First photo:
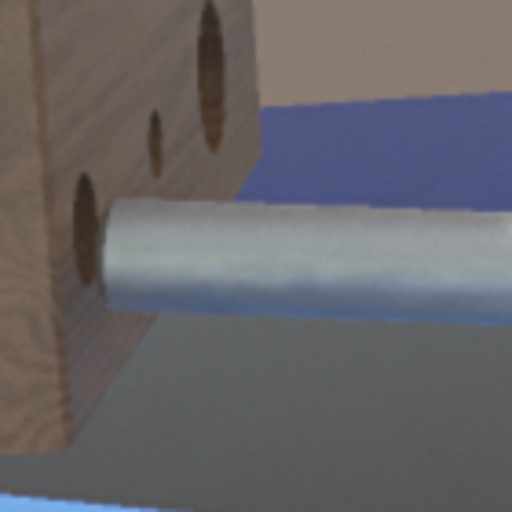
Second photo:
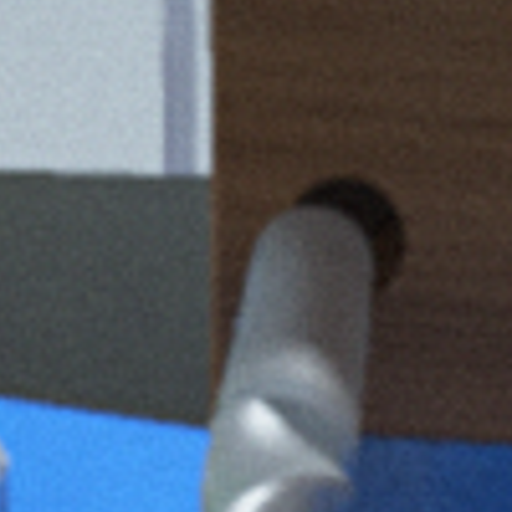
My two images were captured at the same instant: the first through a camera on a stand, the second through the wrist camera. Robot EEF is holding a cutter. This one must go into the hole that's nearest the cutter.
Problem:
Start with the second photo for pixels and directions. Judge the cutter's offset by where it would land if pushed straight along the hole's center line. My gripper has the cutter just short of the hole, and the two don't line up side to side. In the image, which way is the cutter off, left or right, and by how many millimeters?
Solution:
Left, 3 mm
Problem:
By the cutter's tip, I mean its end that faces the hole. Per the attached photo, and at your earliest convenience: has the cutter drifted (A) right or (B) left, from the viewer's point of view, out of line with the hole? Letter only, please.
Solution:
B
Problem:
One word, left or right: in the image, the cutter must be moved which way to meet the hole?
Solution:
right
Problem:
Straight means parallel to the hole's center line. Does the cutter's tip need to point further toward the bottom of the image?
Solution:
Yes
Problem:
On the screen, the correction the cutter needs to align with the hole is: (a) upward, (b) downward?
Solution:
(a) upward
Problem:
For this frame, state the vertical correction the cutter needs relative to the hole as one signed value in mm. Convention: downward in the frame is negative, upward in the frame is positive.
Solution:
+2 mm
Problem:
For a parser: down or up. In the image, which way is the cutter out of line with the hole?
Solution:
down
